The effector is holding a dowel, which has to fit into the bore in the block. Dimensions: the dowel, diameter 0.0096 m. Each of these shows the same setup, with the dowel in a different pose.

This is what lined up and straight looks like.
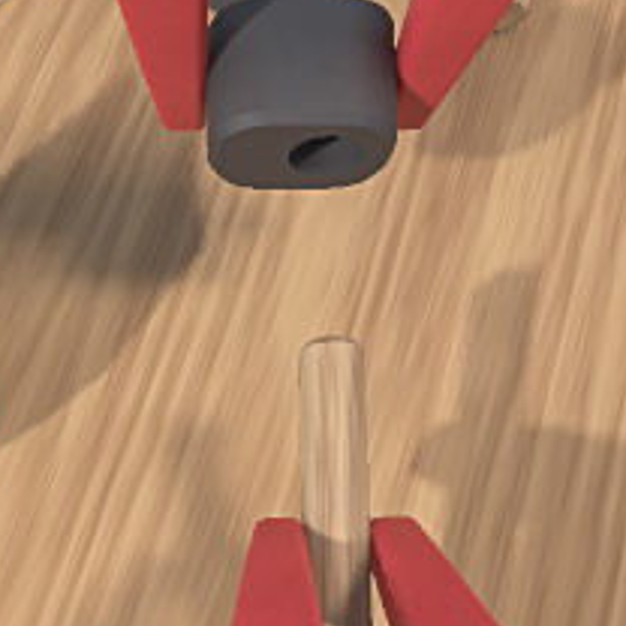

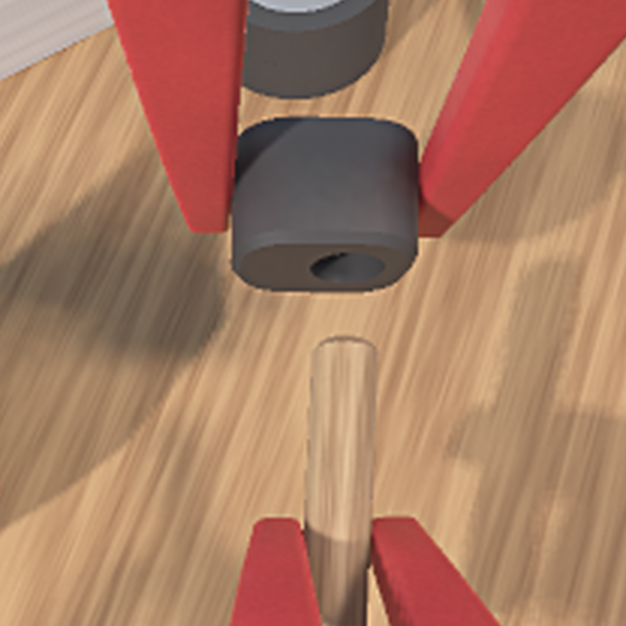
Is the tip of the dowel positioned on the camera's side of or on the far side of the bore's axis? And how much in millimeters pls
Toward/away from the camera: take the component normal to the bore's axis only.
camera's side, 5.0 mm
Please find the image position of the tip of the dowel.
(345,343)
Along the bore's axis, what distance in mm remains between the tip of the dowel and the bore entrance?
13.2 mm

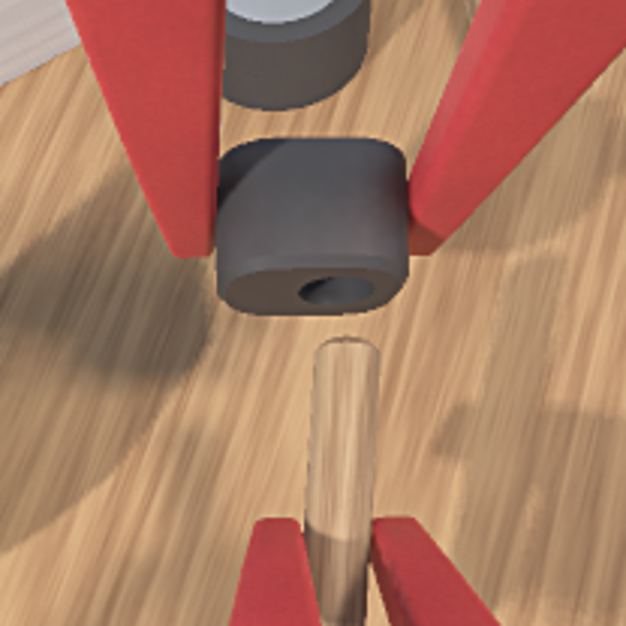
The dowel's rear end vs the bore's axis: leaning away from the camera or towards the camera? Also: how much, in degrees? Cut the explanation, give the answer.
towards, 2°
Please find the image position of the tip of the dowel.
(348,344)
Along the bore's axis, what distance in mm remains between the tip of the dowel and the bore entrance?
8.0 mm

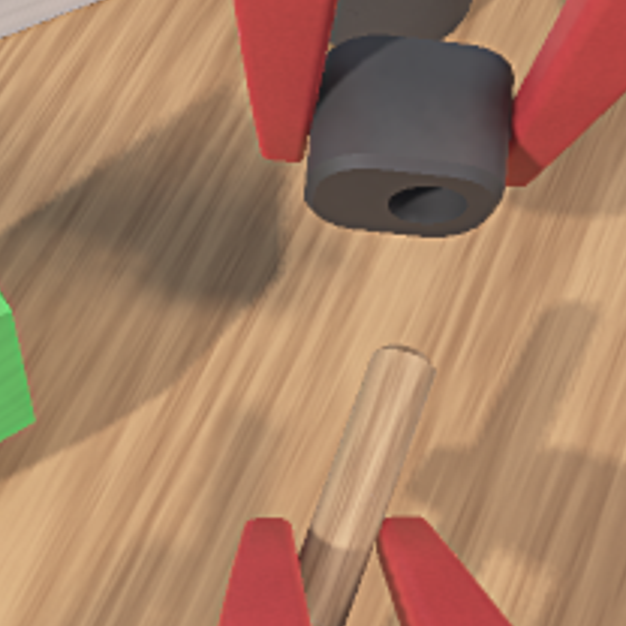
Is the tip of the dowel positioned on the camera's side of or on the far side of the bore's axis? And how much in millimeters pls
far side, 4.1 mm
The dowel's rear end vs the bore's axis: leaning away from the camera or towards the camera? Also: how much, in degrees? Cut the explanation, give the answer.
towards, 3°
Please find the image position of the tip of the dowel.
(407,355)
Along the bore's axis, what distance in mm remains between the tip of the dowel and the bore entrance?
20.6 mm

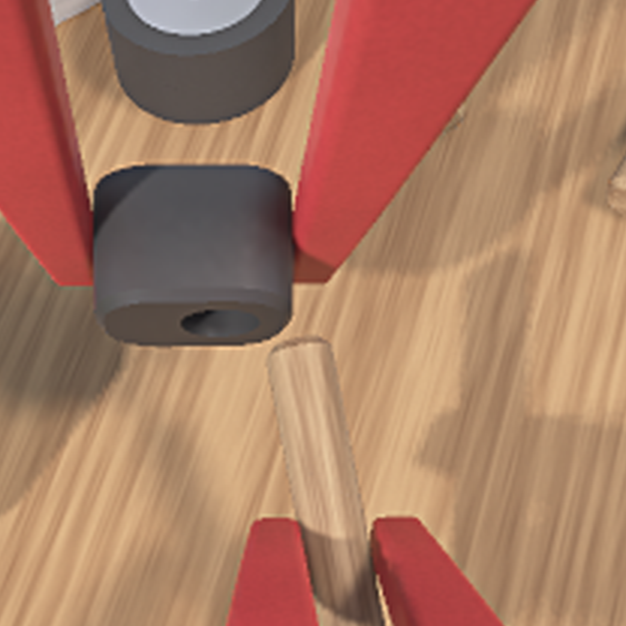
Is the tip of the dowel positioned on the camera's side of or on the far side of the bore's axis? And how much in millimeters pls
far side, 3.2 mm
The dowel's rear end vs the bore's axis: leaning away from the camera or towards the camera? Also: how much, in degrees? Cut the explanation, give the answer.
away, 6°
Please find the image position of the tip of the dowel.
(296,342)
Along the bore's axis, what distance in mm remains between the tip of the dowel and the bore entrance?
2.0 mm

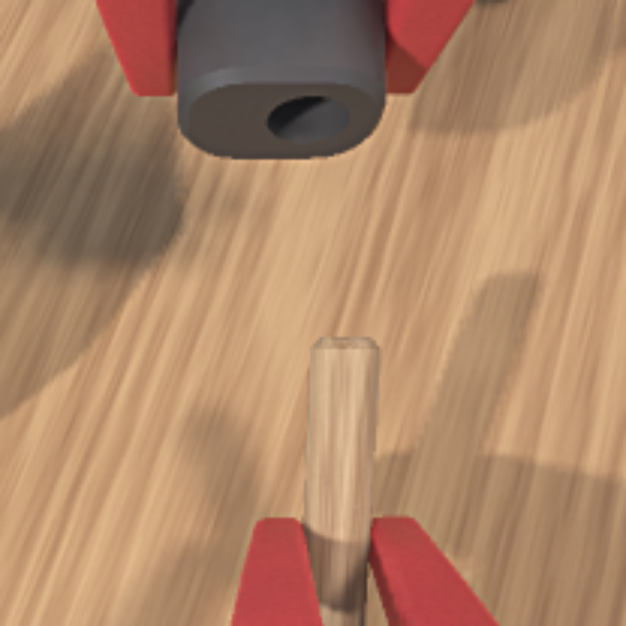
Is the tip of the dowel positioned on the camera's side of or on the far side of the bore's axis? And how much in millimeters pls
far side, 4.1 mm
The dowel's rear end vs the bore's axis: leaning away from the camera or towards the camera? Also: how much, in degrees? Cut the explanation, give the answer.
away, 21°
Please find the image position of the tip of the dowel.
(346,337)
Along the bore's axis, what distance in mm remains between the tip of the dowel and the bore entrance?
28.7 mm

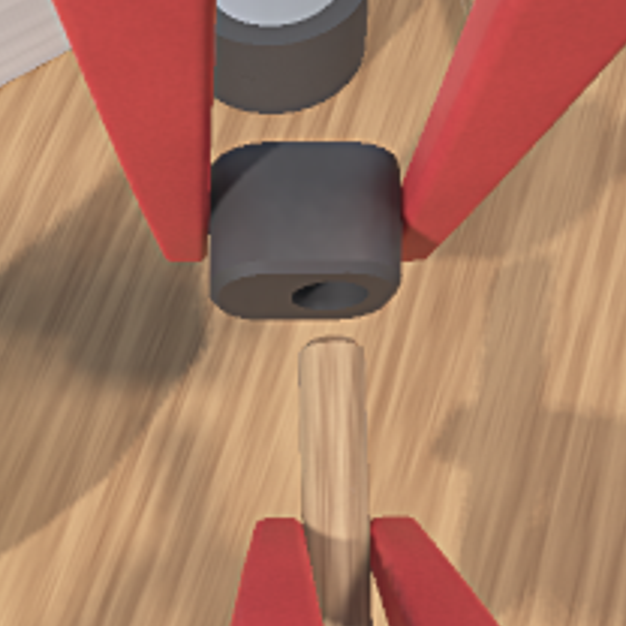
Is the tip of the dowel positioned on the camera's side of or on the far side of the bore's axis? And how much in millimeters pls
far side, 0.1 mm
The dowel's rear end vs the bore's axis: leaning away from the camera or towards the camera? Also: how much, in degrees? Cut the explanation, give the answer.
0°
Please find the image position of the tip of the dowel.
(330,343)
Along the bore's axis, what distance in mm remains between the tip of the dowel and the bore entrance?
7.0 mm

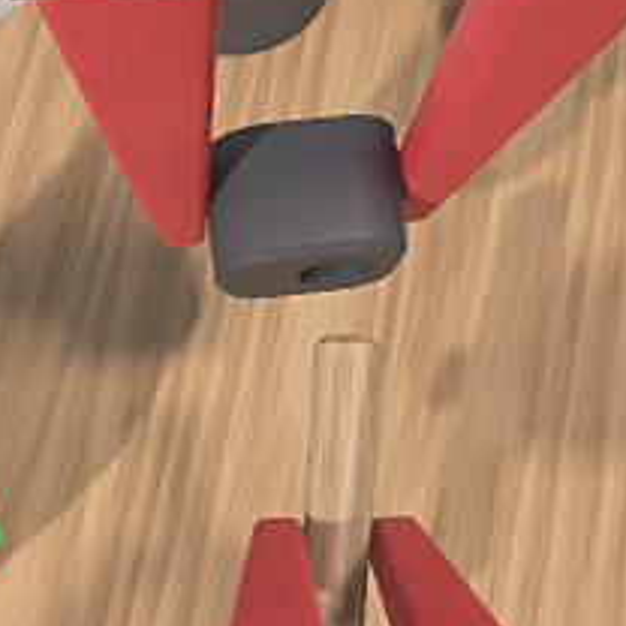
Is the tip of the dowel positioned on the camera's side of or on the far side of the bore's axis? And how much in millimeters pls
camera's side, 5.4 mm
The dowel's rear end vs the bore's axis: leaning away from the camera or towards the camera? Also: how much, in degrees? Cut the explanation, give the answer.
away, 4°
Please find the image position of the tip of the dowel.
(348,337)
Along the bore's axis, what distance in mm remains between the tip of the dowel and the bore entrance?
10.8 mm
